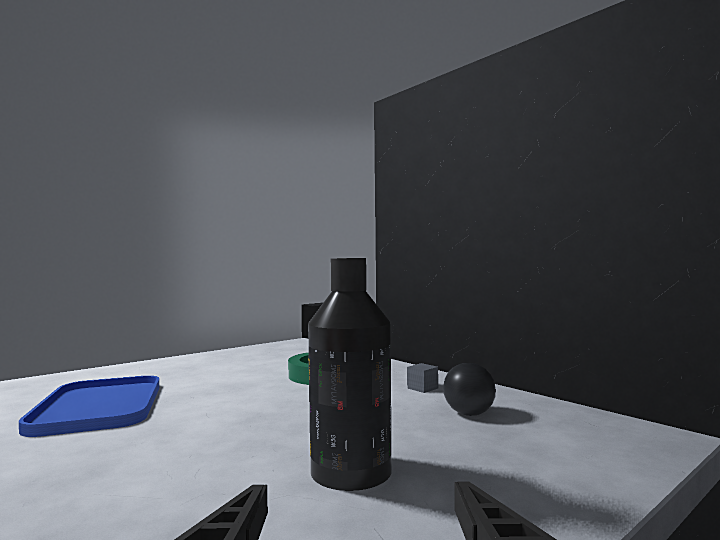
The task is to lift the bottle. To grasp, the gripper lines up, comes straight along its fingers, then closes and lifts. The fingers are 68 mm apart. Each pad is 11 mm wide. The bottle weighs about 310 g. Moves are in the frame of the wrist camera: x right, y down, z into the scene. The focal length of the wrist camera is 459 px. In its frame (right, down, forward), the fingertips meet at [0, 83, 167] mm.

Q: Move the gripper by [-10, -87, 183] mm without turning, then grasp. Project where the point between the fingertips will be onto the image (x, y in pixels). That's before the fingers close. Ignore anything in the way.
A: [347, 264]

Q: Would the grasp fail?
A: Yes.

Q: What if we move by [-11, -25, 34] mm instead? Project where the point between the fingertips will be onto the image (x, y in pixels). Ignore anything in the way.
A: [336, 401]

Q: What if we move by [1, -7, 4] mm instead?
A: [364, 473]

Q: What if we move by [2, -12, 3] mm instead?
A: [365, 460]

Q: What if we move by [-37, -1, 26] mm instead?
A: [272, 463]

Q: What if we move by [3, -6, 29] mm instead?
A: [367, 449]

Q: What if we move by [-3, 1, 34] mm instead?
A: [353, 461]
